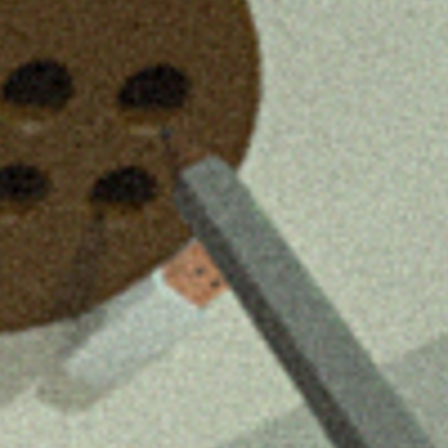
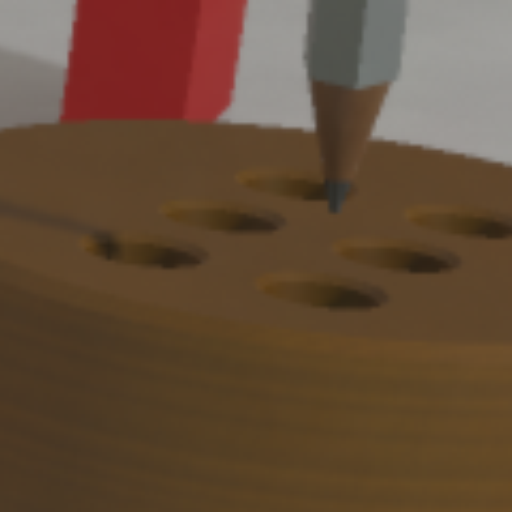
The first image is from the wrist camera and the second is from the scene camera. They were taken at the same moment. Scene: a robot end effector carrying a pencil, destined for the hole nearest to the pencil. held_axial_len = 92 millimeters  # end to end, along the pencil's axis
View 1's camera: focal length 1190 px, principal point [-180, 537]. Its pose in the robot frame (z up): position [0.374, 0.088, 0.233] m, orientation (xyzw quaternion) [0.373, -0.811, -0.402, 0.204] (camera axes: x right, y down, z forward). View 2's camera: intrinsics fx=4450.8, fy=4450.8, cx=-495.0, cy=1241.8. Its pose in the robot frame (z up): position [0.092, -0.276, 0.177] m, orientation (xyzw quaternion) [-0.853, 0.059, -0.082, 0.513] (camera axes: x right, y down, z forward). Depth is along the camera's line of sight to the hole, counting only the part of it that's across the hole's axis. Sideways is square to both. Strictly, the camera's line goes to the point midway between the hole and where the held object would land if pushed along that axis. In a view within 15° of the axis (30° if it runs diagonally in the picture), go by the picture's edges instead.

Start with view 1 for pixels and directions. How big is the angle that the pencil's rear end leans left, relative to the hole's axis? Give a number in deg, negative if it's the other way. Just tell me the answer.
-10
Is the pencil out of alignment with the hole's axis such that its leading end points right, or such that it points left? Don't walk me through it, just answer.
Left
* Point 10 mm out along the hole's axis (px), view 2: [339, 184]
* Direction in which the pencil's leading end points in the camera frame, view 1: [-0.23, -0.78, 0.59]
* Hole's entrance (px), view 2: [321, 290]
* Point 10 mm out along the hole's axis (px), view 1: [166, 138]
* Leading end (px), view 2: [334, 211]
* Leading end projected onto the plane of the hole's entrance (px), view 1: [153, 100]
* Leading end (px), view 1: [163, 128]
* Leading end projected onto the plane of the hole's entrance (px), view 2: [321, 290]
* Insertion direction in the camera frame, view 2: [-0.08, 0.88, 0.46]
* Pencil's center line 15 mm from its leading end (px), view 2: [352, 58]
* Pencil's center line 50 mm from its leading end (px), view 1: [318, 352]
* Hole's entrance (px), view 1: [153, 99]
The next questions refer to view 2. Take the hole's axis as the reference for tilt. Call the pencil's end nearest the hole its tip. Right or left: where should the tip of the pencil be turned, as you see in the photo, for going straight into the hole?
left
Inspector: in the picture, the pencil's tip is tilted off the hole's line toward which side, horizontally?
Right
